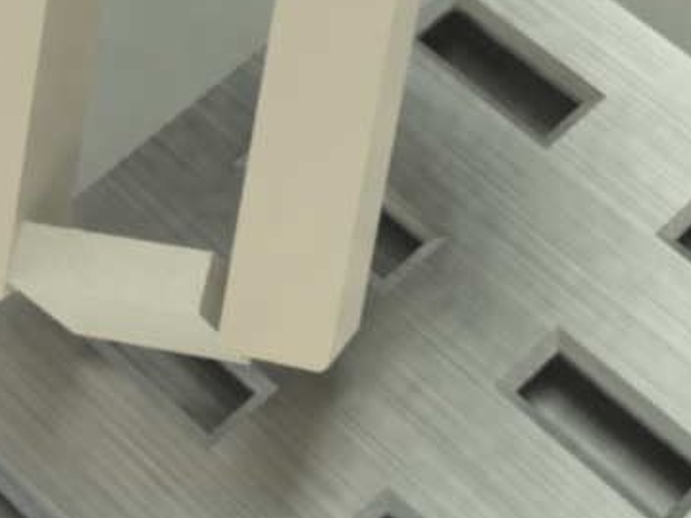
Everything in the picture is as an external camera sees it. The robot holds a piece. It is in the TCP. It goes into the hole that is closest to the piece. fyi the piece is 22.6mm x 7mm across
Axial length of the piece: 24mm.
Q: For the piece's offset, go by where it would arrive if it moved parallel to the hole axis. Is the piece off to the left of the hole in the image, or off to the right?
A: It's off to the right.
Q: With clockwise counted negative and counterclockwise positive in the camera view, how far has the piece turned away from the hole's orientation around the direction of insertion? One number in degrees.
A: +31°
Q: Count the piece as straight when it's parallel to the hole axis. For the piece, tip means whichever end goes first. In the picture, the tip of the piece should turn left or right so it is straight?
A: left
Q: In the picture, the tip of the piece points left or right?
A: right
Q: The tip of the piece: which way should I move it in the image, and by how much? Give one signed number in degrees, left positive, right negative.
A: 13°
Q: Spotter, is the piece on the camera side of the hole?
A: No
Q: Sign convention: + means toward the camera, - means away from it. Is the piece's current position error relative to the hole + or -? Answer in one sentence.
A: The error is -.
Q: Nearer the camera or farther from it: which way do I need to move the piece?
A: Nearer the camera.
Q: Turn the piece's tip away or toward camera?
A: toward
